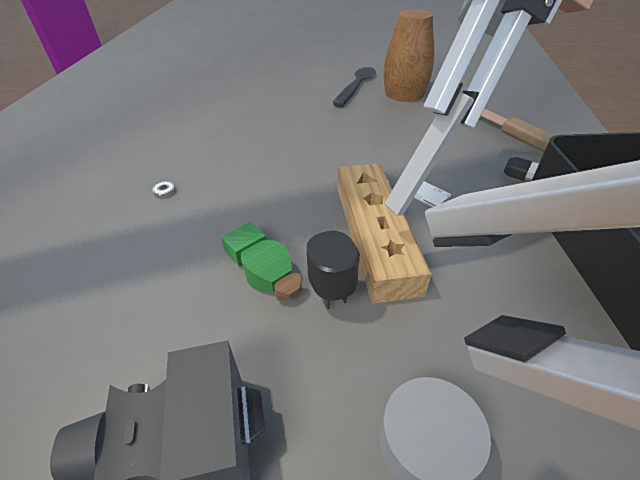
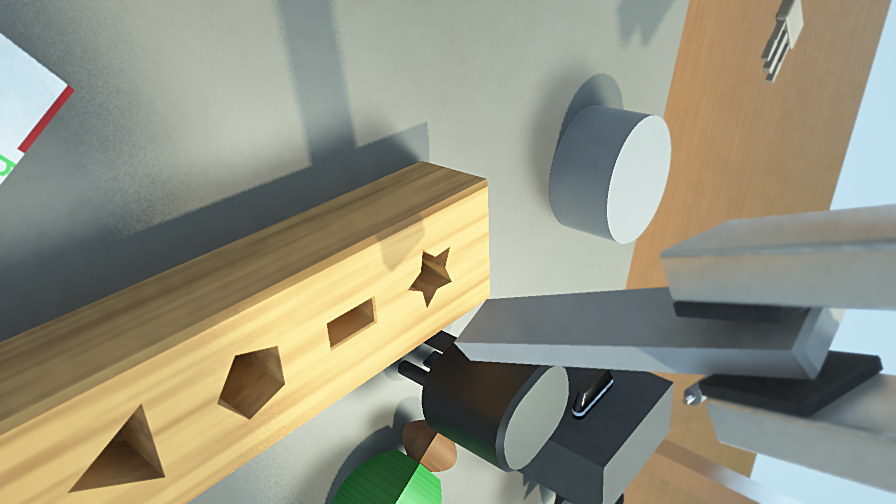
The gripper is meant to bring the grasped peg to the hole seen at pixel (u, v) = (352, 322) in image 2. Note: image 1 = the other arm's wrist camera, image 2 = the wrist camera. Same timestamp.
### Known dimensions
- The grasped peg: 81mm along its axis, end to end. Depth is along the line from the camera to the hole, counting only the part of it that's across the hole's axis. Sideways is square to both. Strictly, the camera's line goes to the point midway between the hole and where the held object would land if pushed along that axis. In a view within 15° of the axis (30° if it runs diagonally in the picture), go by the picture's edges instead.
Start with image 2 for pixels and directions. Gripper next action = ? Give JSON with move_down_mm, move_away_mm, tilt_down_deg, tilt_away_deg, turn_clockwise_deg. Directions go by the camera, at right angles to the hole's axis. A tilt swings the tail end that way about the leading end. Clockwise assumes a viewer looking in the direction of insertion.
{"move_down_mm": 10.6, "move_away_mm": -11.3, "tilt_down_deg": 12, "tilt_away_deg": 27, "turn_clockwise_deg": 23}

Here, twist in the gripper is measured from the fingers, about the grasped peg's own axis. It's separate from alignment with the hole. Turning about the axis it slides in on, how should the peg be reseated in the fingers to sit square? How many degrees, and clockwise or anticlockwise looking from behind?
24.9 degrees clockwise

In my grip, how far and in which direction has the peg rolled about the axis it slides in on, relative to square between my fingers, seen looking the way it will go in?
24.9° counterclockwise
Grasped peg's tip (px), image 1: [392, 210]
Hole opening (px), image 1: [383, 222]
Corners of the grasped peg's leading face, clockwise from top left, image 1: [385, 205], [389, 205], [400, 215], [396, 215]
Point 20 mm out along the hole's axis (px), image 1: [386, 200]
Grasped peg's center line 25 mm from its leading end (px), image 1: [412, 177]
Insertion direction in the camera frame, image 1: [0.01, 0.71, 0.70]
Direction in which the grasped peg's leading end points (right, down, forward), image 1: [-0.42, 0.79, 0.45]
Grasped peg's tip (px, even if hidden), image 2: [476, 329]
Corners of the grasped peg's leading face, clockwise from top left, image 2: [484, 304], [495, 317], [468, 354], [456, 342]
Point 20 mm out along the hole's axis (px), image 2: [415, 354]
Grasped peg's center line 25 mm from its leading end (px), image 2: [547, 329]
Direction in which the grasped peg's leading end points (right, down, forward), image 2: [-0.53, 0.09, 0.84]
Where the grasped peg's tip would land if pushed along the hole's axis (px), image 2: [400, 295]
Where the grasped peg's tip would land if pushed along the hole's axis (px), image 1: [388, 236]
